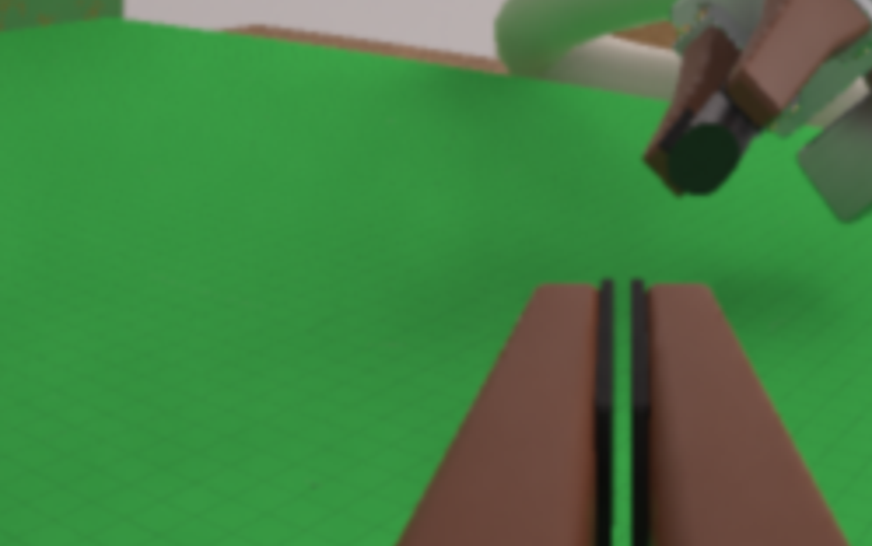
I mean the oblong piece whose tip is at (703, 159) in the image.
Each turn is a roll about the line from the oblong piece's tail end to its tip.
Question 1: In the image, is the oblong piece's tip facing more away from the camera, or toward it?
toward

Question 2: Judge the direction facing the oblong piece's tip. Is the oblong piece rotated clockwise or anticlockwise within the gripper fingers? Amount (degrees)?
anticlockwise, 8 degrees
